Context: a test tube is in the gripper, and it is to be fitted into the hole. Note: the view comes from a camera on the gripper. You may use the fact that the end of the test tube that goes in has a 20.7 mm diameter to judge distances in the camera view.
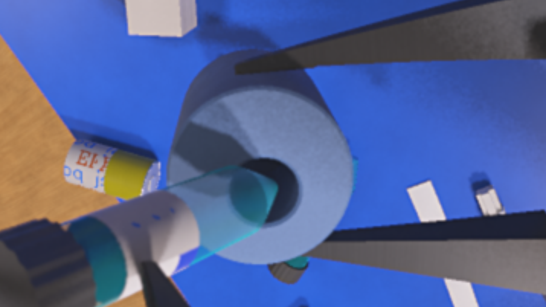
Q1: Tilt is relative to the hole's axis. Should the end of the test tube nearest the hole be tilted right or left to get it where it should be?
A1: left
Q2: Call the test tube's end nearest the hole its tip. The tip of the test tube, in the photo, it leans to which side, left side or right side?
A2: right
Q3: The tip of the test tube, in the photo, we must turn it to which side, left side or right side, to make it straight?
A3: left
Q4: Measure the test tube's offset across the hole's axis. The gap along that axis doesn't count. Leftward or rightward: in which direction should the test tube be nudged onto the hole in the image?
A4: Leftward
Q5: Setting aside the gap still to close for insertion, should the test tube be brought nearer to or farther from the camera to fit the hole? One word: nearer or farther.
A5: farther
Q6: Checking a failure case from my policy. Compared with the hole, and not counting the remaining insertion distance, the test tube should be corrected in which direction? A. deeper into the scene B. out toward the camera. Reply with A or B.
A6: A
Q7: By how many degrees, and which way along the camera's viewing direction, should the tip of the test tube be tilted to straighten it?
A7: 12° toward the camera
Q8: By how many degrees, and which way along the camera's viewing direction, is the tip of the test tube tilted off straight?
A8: 12° away from the camera
